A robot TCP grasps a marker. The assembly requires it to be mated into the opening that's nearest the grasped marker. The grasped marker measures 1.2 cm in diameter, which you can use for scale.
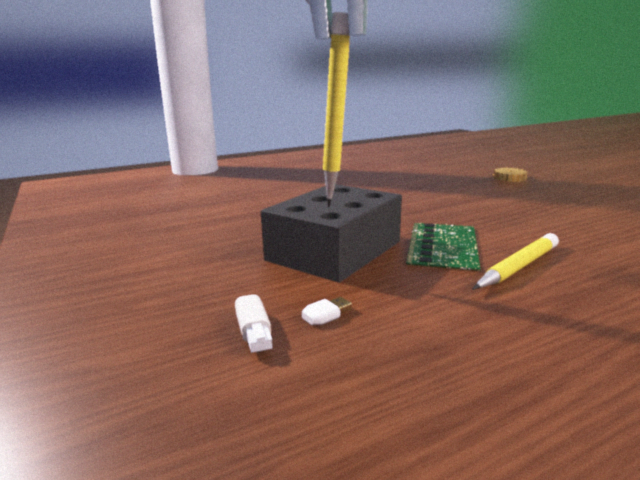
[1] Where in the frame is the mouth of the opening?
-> [330, 215]

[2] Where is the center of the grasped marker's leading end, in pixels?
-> [328, 207]

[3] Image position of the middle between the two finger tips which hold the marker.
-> [341, 36]

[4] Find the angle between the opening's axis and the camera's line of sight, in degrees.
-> 72 degrees

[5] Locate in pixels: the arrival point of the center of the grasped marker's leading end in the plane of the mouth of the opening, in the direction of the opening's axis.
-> [329, 218]

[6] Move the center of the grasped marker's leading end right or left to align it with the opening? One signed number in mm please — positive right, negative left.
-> +1.3

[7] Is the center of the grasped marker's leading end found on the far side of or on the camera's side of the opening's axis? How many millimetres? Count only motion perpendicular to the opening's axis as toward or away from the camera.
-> Hard to tell from this view: probably between 12.0 mm to the camera's side and 1.0 mm to the camera's side. A closer look or another angle would help.

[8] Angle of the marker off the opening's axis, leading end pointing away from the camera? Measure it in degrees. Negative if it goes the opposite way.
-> +1

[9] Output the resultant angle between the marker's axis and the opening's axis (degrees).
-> 5 degrees
